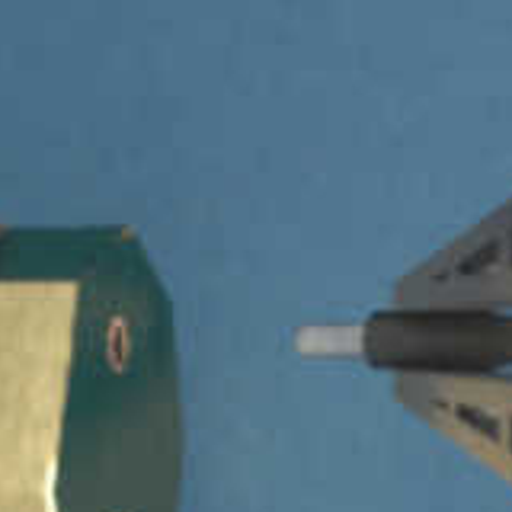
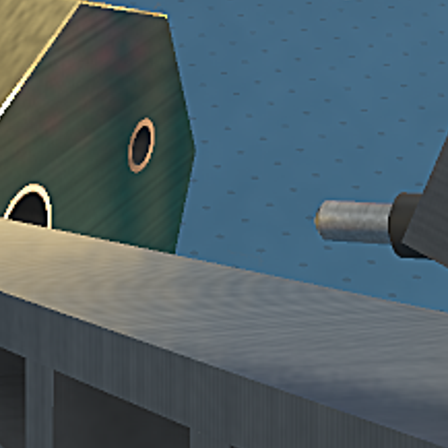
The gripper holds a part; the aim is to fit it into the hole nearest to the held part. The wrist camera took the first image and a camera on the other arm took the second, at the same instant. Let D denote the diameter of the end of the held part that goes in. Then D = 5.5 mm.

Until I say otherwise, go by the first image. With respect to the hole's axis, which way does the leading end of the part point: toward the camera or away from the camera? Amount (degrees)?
12° away
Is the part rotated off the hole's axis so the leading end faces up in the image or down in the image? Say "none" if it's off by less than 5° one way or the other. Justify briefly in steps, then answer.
Leading end at (301, 340)
30 mm back along its center line: (502, 340)
If it were straight, that would be at (503, 340)
The difference has a component of 0.2 px down in the image
At about 6.9 px/mm, that's 0.2 / 6.9 = 0.0 mm
Its back end leans asin(0.0 / 30) = 0° that way
=> none
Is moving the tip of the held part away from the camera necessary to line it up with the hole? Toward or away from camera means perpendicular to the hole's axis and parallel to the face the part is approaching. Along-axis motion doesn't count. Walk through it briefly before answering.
The first image: leading end at (301, 340), hole at (118, 345)
The second image: leading end at (321, 220), hole at (141, 145)
Let g be the gap along the axis, d the offset away from the first image's camera, and s the offset downward in the first image
s ≈ -0.7 mm
In the first image it looks 26.8 mm out along the axis: 0.96 g + 0.28 d = 26.8
In the second image it looks 4.3 mm across the axis (down is positive): 0.88 d + 0.48 s = 4.3
Solving: g = 26.4 mm, d = 5.3 mm
=> no
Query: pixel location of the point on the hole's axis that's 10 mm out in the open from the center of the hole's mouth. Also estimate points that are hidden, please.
(185, 345)
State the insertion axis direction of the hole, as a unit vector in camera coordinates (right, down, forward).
[-1.00, 0.00, 0.06]
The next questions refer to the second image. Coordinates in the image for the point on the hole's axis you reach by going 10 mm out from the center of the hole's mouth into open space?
(206, 161)
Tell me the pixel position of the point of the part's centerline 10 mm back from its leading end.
(394, 224)
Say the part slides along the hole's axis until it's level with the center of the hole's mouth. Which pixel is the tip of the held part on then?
(143, 176)
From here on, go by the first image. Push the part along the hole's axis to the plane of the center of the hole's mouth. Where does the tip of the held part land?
(128, 340)
